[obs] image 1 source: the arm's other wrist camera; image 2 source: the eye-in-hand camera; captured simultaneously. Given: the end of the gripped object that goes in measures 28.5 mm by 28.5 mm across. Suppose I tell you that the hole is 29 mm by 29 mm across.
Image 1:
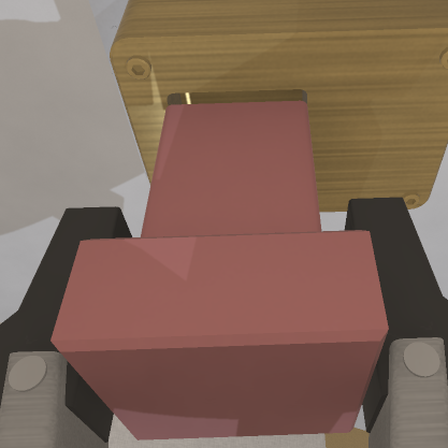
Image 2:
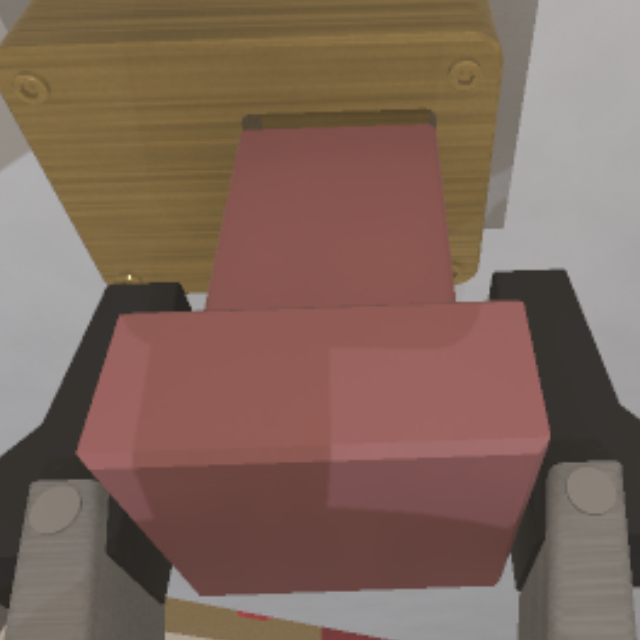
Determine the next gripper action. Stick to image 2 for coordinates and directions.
It's lined up and straight, so push it straight in.
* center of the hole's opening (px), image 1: (241, 144)
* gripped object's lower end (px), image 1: (241, 155)
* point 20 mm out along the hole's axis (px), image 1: (239, 212)
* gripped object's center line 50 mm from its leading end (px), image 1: (234, 380)
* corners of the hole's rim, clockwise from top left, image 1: (165, 93), (307, 88), (304, 185), (188, 189)
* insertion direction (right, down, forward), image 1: [-0.03, -0.76, 0.65]
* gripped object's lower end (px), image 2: (345, 201)
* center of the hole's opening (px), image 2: (345, 186)
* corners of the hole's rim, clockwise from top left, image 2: (239, 114), (436, 108), (431, 245), (271, 250)
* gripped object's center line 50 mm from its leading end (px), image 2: (335, 512)
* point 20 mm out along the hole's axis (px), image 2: (342, 279)
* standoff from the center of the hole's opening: 0.0035 m
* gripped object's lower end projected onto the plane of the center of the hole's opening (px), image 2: (345, 186)
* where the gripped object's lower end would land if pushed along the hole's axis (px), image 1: (241, 144)
